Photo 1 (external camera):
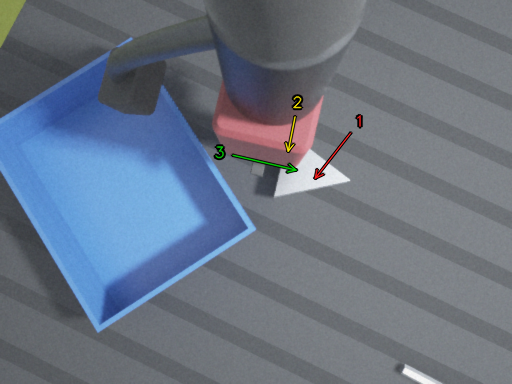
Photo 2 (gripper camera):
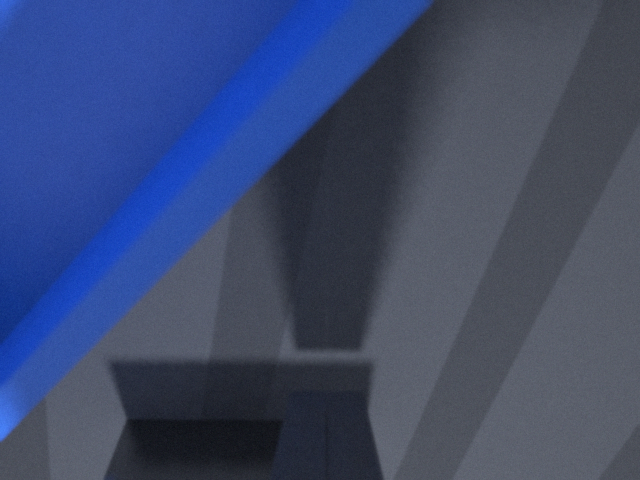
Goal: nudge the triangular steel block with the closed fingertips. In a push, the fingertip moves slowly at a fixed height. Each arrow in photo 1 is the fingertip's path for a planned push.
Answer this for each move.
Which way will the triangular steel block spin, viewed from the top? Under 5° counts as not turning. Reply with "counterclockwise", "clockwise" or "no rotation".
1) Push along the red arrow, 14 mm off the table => clockwise
